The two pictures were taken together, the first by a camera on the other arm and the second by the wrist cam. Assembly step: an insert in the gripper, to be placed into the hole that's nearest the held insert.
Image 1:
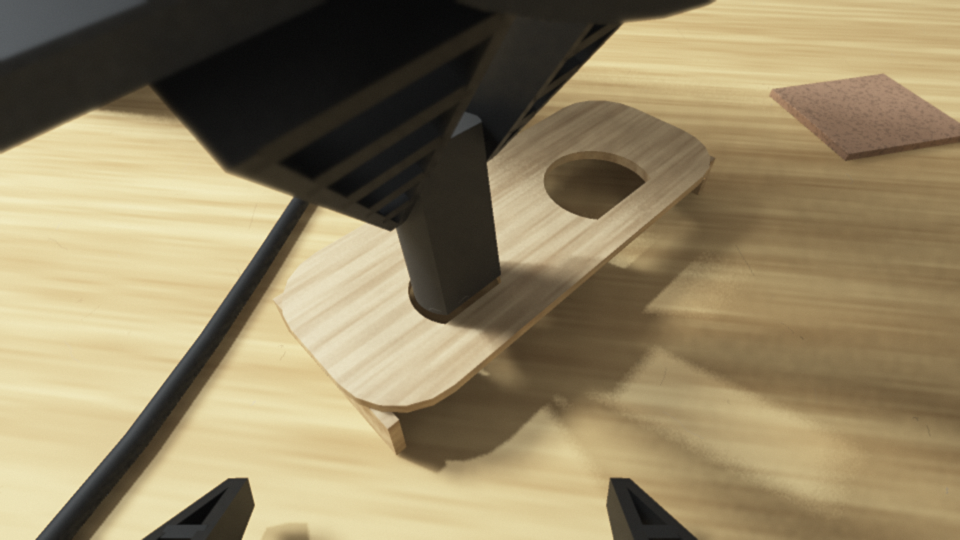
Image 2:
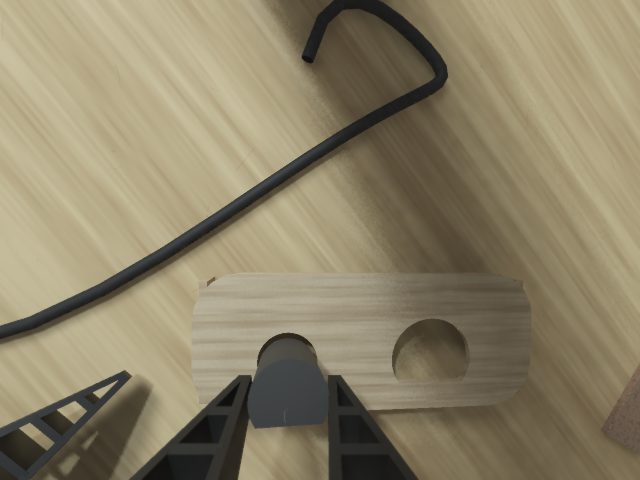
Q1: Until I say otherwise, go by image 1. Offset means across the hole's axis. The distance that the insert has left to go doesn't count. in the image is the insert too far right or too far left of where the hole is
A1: too far right

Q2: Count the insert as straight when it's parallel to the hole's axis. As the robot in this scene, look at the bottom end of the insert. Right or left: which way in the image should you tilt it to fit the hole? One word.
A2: left

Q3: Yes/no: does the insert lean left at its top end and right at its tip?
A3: yes

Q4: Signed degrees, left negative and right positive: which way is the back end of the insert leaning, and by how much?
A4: -6°

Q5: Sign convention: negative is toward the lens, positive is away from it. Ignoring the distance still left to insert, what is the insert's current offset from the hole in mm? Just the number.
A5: -0.9

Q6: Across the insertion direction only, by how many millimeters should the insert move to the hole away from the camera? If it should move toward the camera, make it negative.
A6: +0.9 mm

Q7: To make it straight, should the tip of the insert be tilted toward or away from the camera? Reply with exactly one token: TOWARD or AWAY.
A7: AWAY
